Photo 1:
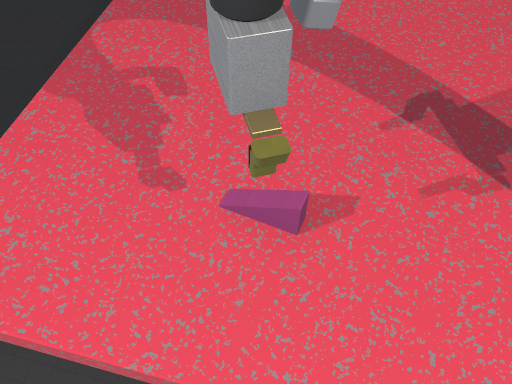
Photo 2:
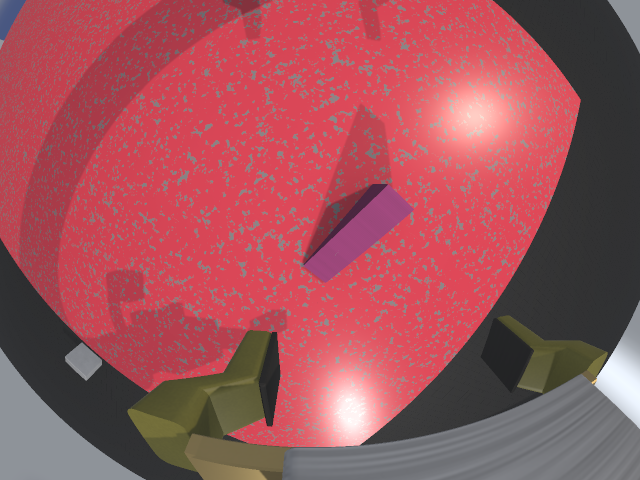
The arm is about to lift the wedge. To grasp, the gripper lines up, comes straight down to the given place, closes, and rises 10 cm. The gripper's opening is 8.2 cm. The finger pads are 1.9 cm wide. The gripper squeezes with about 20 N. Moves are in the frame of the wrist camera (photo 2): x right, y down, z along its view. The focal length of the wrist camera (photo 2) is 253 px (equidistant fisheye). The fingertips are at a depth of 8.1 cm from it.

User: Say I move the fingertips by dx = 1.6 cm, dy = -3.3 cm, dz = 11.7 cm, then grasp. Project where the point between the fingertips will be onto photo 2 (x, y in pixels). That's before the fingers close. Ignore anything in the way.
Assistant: (373, 248)

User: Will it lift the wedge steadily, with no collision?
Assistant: No.

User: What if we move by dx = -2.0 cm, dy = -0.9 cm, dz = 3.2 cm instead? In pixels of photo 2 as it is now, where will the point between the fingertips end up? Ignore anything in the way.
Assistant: (335, 307)

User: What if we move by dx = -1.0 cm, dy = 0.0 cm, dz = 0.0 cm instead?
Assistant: (368, 353)
